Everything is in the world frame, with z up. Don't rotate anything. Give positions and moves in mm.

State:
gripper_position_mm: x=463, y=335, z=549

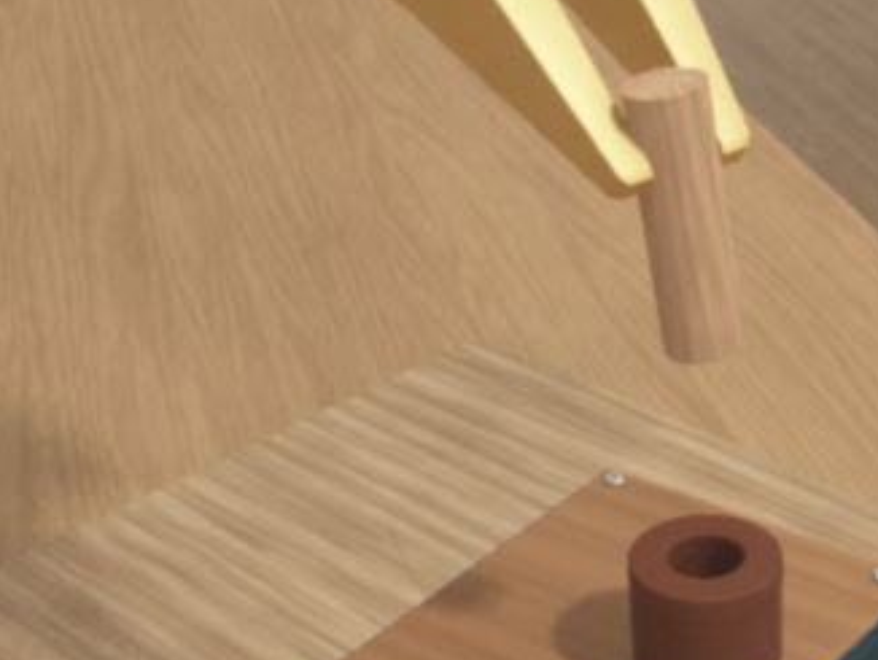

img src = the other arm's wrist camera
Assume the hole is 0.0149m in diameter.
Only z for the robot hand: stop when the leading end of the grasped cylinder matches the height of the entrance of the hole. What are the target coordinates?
x=463, y=335, z=505
